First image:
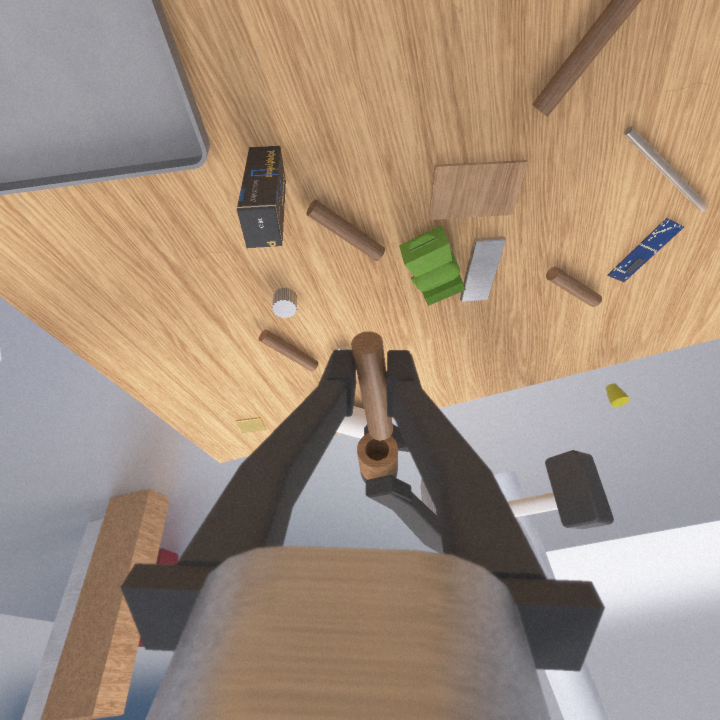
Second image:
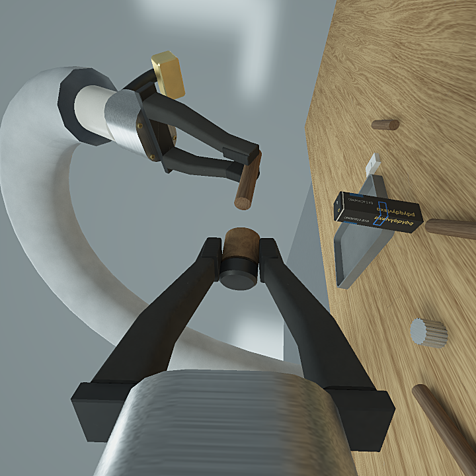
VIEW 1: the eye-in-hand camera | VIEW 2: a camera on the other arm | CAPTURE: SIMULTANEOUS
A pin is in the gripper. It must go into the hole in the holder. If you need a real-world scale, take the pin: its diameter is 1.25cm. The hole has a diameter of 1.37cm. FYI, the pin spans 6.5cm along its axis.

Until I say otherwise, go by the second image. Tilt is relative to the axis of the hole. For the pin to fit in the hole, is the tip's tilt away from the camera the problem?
No

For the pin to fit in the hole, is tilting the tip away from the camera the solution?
Yes

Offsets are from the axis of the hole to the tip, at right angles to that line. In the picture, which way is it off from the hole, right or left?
left

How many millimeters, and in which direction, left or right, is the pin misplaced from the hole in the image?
3 mm, left

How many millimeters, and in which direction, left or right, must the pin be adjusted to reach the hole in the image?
3 mm, right

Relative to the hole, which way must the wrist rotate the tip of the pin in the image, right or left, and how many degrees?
Right, 4 degrees

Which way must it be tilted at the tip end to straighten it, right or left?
right

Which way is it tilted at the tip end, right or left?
left

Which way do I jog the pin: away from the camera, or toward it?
away

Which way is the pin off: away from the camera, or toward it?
toward
